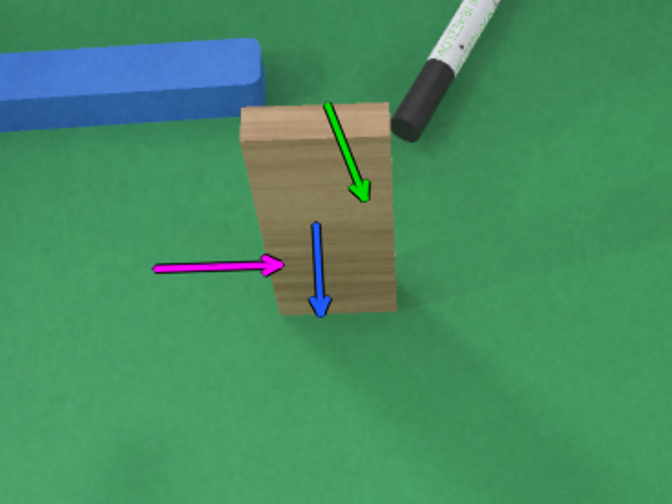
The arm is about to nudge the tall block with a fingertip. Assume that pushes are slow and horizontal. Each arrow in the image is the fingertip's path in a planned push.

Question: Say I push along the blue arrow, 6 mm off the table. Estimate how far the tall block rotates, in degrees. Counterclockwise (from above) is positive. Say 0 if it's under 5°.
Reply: 56
